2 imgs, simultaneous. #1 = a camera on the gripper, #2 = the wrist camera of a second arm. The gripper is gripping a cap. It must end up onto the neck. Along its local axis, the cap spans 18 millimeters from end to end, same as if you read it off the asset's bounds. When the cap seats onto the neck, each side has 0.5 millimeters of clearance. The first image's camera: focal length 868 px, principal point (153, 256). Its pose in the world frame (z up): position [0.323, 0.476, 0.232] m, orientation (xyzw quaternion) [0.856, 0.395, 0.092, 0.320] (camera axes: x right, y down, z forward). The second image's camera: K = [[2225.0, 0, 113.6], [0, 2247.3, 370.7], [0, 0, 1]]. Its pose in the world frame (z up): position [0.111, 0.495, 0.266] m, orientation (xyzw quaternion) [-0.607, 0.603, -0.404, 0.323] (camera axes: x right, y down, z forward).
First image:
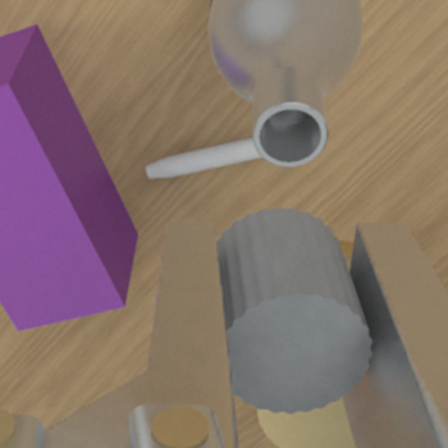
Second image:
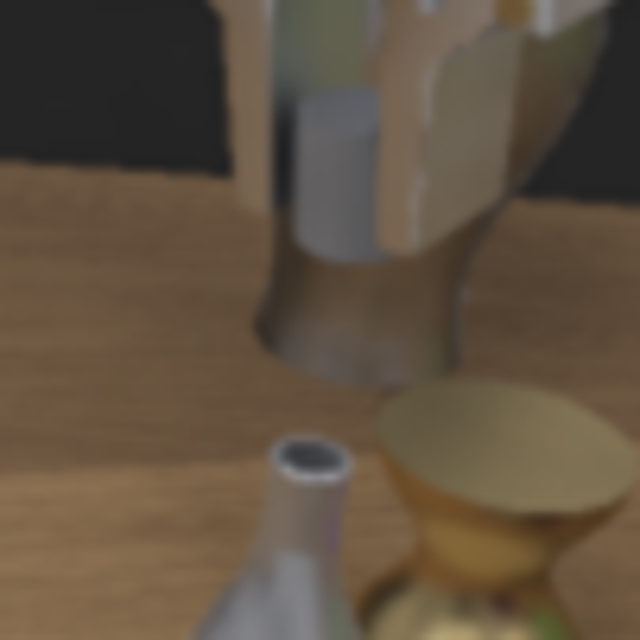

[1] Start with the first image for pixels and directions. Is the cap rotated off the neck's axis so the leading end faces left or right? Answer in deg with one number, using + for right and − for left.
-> -6
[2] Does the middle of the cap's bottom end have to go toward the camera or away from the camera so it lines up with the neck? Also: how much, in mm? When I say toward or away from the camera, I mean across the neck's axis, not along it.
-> Away, 3 mm
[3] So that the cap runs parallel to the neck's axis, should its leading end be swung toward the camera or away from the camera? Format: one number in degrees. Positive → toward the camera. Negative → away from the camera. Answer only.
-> 5
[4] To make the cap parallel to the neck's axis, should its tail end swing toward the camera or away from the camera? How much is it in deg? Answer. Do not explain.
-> Away, 5 degrees
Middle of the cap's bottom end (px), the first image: (275, 265)
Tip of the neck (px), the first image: (290, 136)
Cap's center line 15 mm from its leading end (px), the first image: (291, 341)
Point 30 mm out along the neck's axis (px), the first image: (296, 253)
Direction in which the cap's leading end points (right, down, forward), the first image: [0.00, -0.55, 0.84]
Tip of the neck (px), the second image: (312, 457)
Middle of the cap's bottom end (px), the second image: (357, 235)
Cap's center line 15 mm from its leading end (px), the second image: (359, 129)
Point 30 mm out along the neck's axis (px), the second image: (343, 265)
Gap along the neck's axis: 36 mm
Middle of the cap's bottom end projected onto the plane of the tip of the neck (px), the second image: (317, 473)
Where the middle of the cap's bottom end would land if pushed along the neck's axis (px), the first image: (272, 118)
